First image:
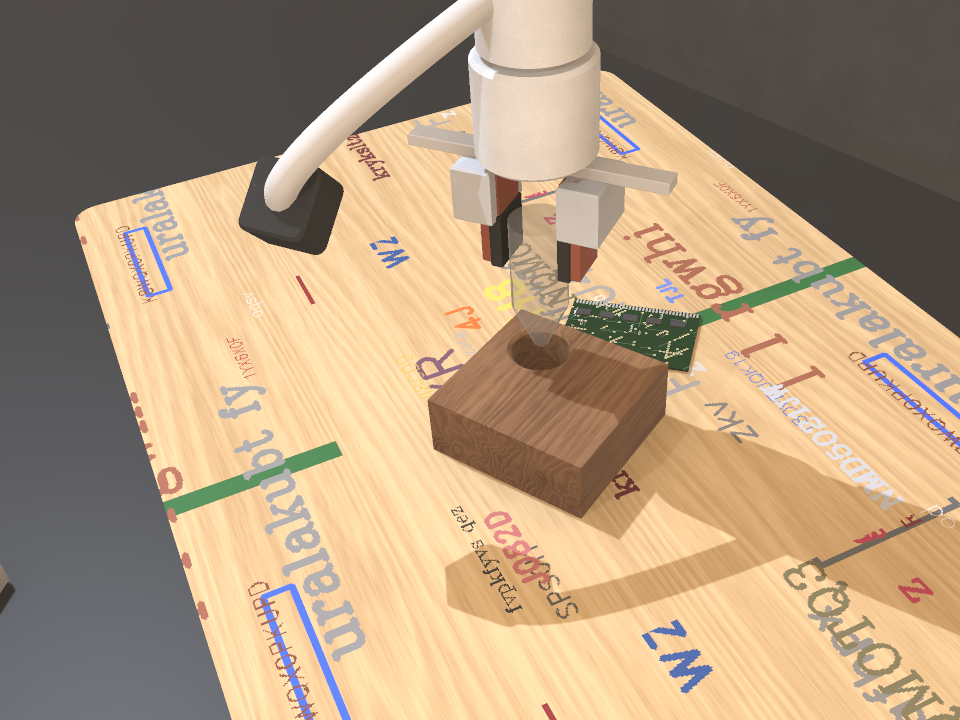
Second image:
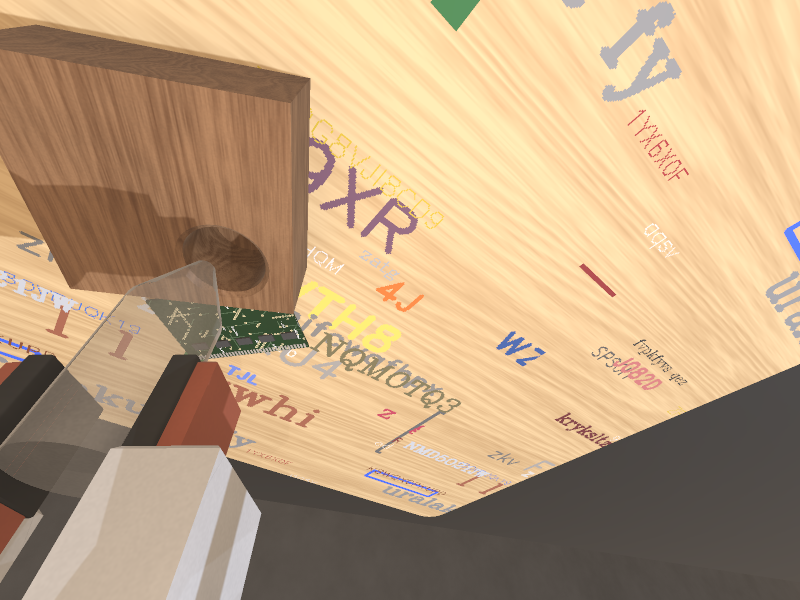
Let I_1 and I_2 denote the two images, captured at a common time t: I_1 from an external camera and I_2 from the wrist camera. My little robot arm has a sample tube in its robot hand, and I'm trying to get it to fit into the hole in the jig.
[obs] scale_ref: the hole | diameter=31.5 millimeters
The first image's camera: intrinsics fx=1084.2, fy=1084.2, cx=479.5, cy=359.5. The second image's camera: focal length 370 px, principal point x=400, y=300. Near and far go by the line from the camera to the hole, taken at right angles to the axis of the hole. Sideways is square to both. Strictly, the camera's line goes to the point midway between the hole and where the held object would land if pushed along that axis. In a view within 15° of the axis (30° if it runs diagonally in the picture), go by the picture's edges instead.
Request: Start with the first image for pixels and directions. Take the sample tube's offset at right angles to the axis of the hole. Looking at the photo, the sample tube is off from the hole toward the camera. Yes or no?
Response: Yes

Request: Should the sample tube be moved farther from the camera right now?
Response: Yes
